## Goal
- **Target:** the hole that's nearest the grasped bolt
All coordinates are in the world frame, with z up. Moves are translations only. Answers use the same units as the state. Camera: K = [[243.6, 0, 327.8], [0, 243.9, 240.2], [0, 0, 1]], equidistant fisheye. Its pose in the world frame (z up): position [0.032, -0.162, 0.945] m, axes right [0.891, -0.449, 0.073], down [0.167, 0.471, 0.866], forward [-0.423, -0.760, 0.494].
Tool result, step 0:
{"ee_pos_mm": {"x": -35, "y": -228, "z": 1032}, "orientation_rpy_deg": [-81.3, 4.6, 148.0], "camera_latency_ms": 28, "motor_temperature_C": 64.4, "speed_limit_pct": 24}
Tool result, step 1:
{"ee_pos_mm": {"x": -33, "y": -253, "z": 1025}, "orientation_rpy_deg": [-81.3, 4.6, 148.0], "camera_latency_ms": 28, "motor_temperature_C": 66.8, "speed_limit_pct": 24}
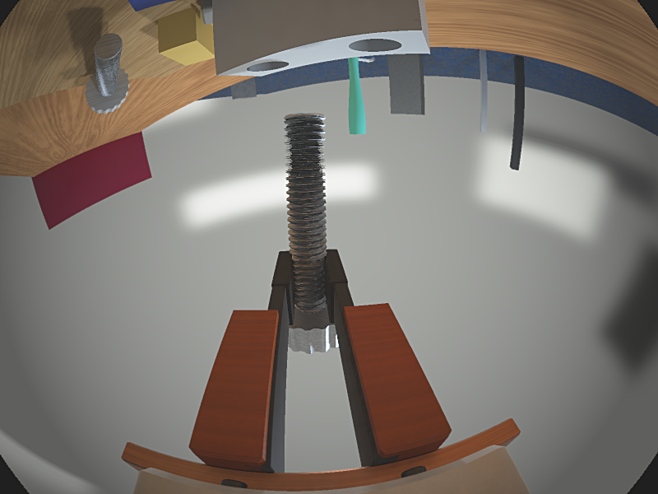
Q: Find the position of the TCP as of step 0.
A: {"x": -35, "y": -228, "z": 1032}

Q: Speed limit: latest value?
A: 24%
